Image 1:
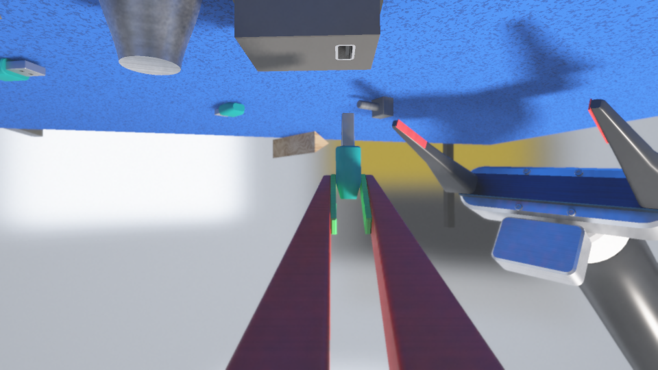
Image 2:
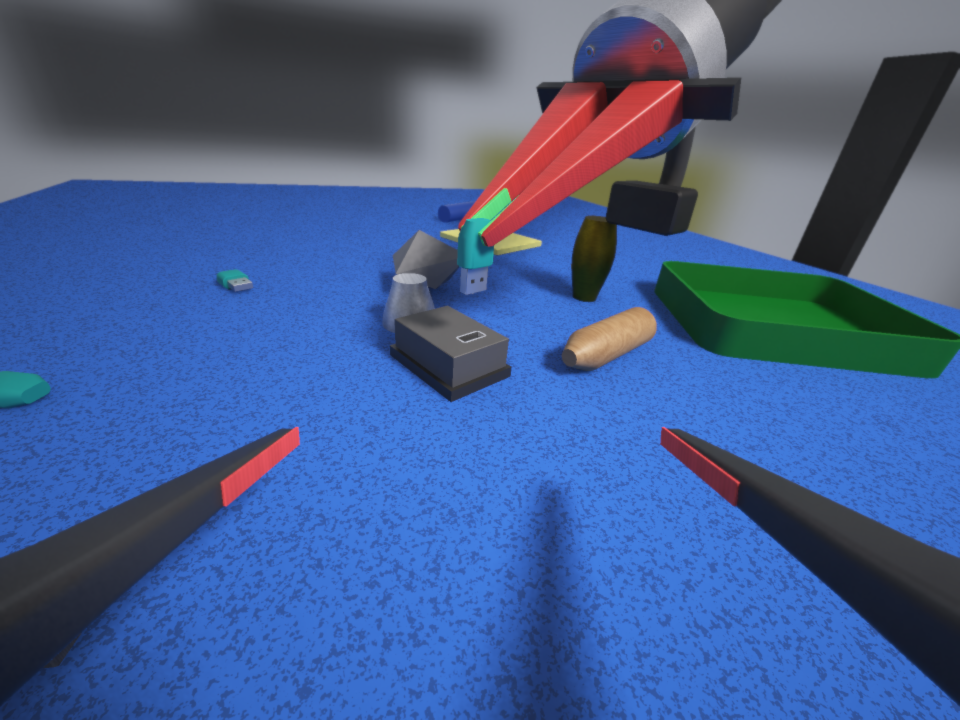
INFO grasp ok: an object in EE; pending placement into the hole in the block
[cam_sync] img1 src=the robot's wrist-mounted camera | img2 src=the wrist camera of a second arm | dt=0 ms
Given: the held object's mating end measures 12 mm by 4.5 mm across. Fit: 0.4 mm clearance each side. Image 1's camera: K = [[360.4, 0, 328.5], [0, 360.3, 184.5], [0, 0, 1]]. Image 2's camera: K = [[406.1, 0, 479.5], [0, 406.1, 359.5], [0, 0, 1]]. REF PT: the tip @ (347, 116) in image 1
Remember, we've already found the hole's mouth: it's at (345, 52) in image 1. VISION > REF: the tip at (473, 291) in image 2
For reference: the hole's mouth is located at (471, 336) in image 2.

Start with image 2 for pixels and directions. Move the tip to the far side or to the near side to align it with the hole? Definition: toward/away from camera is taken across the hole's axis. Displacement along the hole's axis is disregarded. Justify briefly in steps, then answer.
Image 2: tip at (473, 291), hole at (471, 336)
Image 1: tip at (347, 116), hole at (345, 52)
Let g be the gap along the axis, d the offset away from image 2's camera, and s the offset to the right in image 2
s ≈ -0.6 mm
In image 2 it looks 20.4 mm out along the axis: 0.9 g + 0.44 d = 20.4
In image 1 it looks 0.7 mm across the axis (right is positive): -0.73 d + 0.69 s = 0.7
Solving: g = 23.4 mm, d = -1.5 mm
Answer: far side
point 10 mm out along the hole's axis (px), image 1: (345, 79)
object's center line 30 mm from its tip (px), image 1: (348, 196)
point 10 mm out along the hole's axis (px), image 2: (472, 317)
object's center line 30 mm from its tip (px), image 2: (477, 222)
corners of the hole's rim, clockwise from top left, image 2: (457, 337), (477, 331), (484, 335), (464, 342)
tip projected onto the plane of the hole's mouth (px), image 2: (470, 337)
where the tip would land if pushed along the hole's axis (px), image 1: (346, 54)
